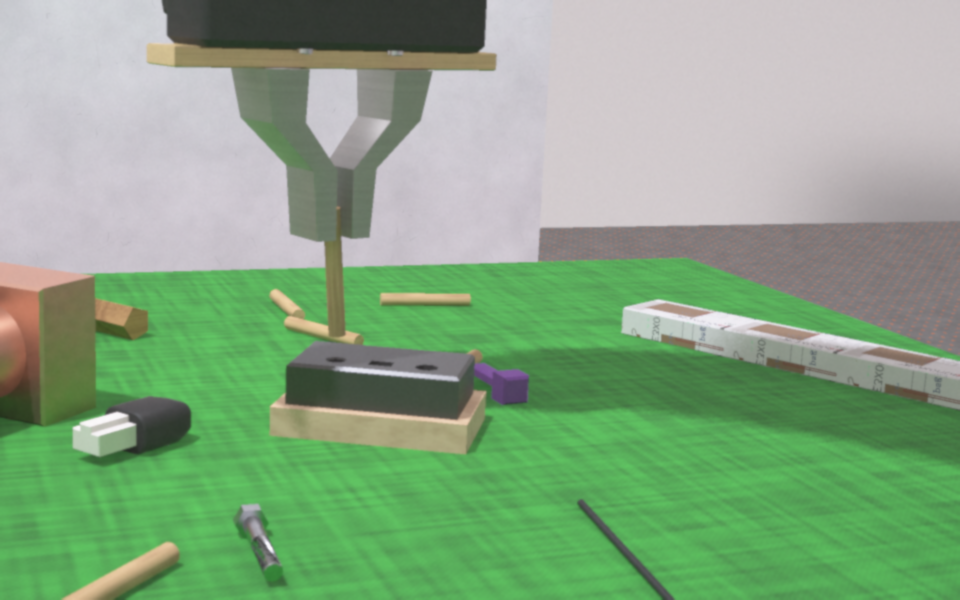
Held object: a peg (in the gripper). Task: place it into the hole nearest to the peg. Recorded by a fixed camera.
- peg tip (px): (337, 335)
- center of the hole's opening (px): (336, 359)
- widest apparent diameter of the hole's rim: 18 px
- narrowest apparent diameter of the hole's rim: 5 px
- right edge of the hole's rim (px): (345, 359)
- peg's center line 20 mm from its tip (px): (334, 276)
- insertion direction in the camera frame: [-0.05, 0.98, 0.20]
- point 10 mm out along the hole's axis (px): (337, 330)
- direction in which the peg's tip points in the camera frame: [0.02, 0.96, 0.26]
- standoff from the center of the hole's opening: 8.2 mm
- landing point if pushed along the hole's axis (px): (336, 359)
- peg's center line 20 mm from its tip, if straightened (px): (338, 275)

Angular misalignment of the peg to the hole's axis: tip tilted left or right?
right

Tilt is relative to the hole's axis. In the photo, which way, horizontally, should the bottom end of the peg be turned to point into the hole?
Left

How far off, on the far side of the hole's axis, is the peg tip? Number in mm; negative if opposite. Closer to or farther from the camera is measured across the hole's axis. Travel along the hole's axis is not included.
0.9

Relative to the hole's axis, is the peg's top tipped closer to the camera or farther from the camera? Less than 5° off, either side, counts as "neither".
neither

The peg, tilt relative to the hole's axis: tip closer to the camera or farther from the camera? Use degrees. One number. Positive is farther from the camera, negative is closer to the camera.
3
